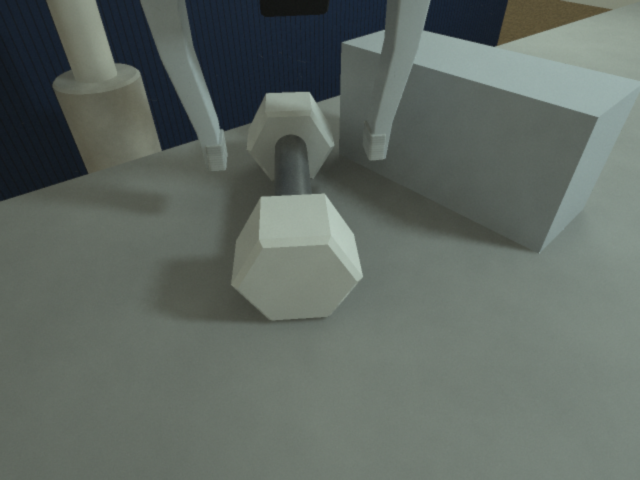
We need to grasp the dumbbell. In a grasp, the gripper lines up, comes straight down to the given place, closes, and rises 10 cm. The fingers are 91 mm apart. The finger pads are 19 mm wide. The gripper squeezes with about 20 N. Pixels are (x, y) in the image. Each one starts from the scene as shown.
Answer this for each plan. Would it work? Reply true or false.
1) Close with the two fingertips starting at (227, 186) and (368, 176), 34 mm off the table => false
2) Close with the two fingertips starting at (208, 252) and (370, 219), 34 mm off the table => false
